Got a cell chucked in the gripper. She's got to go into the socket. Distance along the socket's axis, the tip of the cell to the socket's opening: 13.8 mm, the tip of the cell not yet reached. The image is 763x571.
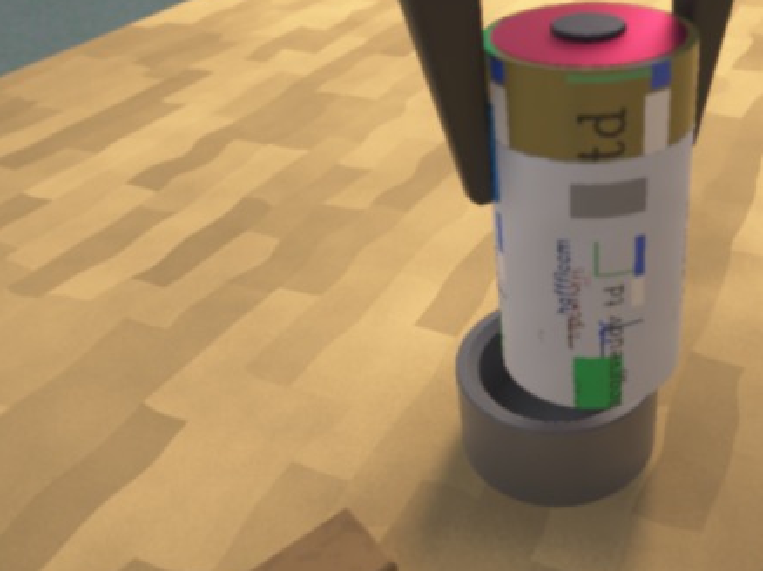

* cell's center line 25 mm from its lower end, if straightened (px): (592, 236)
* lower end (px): (590, 347)

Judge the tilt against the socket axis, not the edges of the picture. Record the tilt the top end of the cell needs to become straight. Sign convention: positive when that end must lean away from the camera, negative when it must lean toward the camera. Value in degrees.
-2°

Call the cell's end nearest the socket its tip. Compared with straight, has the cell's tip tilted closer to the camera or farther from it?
Closer to the camera.
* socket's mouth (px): (557, 356)
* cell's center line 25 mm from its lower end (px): (589, 234)

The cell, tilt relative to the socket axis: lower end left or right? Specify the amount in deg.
1 degree right

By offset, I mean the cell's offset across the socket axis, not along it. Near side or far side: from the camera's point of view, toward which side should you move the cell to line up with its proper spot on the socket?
Far side

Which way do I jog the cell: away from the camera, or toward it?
away
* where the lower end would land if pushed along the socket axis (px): (589, 401)
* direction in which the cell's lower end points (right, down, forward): [0.03, 0.86, 0.50]
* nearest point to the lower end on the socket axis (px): (556, 304)

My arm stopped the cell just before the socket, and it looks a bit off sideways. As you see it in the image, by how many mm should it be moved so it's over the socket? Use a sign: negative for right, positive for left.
+6.6 mm

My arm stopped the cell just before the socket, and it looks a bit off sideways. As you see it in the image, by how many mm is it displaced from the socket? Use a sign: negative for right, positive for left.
-6.6 mm
